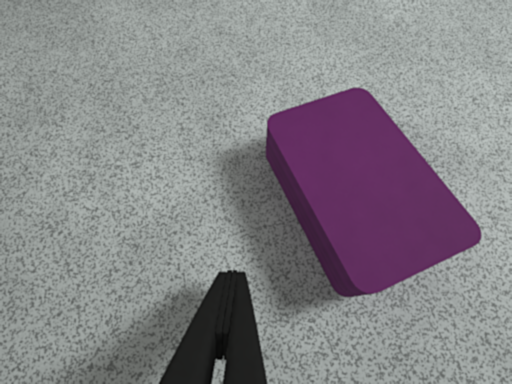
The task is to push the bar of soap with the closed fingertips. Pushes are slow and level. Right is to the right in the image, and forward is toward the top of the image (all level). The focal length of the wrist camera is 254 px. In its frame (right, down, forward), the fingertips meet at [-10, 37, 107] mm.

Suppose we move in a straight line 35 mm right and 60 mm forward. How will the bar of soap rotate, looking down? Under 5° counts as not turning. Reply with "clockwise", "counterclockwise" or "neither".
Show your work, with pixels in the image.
The push goes from [232, 280] to [304, 158].
In the image, it goes mostly up.
The center of mass is at [352, 184].
The push's line passes left of the center of mass.
Pushing up, left of the center of mass, turns it clockwise.
Answer: clockwise

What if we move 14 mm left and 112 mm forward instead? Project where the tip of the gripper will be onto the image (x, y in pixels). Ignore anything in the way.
[216, 86]

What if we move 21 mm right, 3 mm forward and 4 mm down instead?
[280, 273]

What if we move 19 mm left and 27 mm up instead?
[168, 271]
